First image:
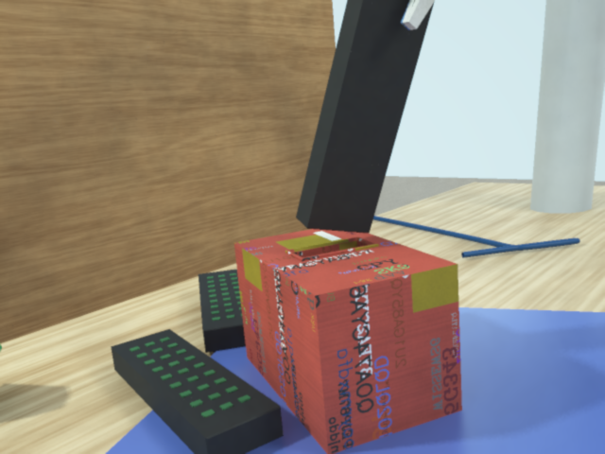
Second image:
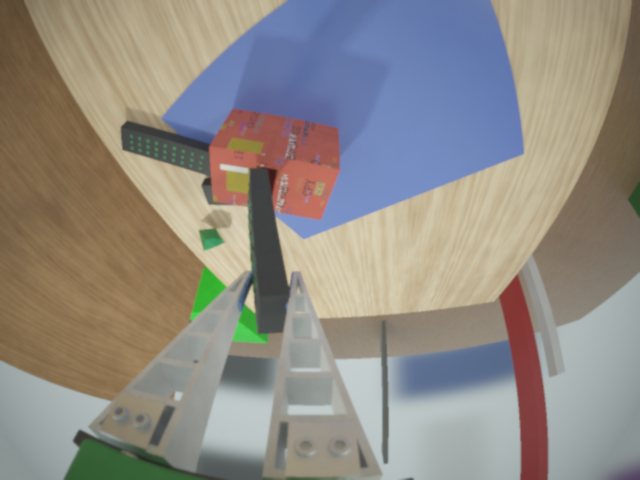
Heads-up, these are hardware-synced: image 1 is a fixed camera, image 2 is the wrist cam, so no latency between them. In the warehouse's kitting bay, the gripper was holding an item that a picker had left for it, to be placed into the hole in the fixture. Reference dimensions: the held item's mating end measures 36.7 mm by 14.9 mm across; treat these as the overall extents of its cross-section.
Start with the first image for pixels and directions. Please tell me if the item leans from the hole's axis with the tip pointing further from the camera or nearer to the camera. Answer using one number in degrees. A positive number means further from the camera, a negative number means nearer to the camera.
6
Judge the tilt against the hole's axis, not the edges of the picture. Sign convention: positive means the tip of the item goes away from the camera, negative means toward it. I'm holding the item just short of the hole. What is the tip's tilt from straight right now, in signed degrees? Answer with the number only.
6
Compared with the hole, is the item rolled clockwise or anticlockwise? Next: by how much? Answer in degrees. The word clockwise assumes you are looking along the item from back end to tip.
Anticlockwise, 1°
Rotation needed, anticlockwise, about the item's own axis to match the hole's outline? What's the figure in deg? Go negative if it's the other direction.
-1
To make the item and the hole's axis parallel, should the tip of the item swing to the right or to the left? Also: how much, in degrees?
Right, 18°
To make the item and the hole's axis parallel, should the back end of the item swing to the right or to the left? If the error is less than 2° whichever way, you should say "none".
Left
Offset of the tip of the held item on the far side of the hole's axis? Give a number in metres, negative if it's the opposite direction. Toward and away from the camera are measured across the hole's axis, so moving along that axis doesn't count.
0.0077
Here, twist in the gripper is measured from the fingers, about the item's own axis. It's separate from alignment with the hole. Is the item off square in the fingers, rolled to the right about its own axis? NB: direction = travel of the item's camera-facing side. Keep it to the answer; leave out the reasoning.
No
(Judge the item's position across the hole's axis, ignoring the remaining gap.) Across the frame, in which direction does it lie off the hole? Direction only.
right
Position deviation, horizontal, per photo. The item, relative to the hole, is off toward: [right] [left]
Right
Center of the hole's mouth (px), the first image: x=331, y=247
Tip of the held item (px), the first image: x=332, y=226
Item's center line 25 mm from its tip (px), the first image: x=344, y=180
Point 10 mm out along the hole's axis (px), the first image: x=330, y=227
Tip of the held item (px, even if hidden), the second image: x=256, y=186
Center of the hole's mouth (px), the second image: x=265, y=184
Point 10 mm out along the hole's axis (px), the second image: x=263, y=192
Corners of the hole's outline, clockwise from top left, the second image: x=258, y=167, x=276, y=170, x=271, y=200, x=255, y=197
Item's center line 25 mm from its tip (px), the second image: x=258, y=202
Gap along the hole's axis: 0.0092 m
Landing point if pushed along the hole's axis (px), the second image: x=258, y=179
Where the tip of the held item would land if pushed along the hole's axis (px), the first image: x=333, y=243
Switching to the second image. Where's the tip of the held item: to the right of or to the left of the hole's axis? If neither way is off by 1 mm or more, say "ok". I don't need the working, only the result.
Left
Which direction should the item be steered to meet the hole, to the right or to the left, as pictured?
It should be steered to the right.
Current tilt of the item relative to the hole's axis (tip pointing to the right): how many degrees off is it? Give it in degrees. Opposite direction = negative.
-11
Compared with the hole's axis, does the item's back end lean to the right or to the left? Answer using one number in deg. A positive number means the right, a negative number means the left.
11
